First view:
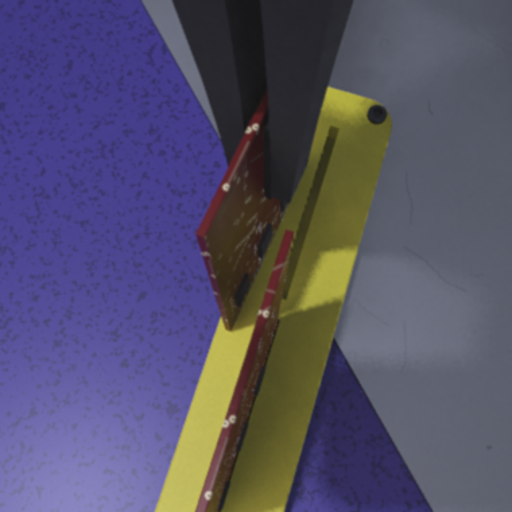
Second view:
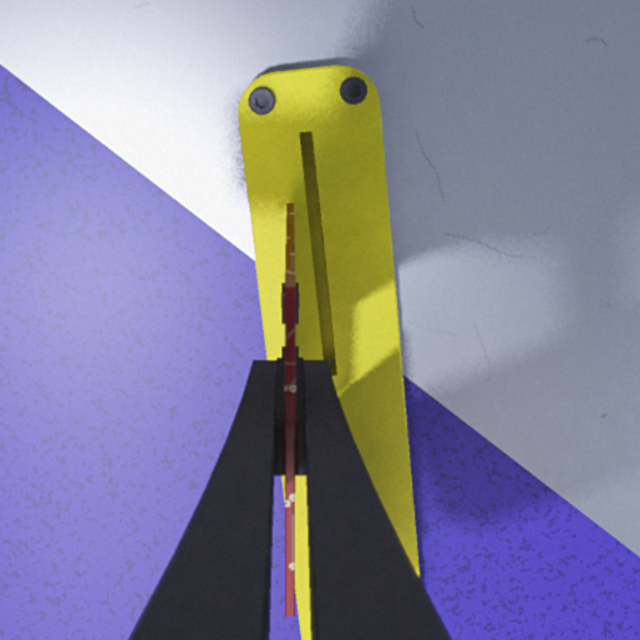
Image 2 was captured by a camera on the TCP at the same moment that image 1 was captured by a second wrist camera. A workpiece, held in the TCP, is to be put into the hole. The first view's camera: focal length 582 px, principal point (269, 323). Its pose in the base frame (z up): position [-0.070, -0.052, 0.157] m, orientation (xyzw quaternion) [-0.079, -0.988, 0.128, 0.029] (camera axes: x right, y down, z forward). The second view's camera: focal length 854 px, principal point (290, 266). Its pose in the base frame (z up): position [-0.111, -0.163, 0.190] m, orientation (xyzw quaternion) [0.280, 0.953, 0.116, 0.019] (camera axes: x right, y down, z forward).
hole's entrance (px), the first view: (309, 208)
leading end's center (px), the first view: (268, 243)
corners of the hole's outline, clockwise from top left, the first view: (330, 125), (339, 128), (286, 300), (276, 296)
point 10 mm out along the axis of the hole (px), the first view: (313, 192)
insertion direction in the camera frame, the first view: [-0.04, 0.26, 0.97]
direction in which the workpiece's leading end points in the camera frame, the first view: [0.00, 0.25, 0.97]
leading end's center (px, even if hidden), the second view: (290, 322)
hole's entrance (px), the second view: (318, 258)
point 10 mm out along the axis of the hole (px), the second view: (321, 268)
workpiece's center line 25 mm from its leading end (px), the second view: (290, 363)
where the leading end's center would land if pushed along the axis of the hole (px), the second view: (290, 321)
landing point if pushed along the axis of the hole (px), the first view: (268, 244)
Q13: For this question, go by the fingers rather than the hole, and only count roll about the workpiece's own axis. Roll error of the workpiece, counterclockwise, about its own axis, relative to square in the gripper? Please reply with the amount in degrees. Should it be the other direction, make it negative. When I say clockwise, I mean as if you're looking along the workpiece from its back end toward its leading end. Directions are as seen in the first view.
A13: 0
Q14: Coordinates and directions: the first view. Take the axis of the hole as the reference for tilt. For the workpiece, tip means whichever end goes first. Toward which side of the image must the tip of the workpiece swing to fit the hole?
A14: Left
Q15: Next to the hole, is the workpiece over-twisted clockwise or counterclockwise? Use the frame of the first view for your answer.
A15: clockwise
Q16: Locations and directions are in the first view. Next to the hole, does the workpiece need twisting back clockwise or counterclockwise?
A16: counterclockwise
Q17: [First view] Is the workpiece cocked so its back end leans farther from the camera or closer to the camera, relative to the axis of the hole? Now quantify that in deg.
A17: 1° closer
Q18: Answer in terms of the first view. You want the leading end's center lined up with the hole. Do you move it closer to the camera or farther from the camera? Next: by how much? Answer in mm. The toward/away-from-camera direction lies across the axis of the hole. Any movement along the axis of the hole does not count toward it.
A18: 13 mm farther
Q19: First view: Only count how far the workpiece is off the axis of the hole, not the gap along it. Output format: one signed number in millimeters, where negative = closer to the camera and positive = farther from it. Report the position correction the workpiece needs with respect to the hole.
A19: 13
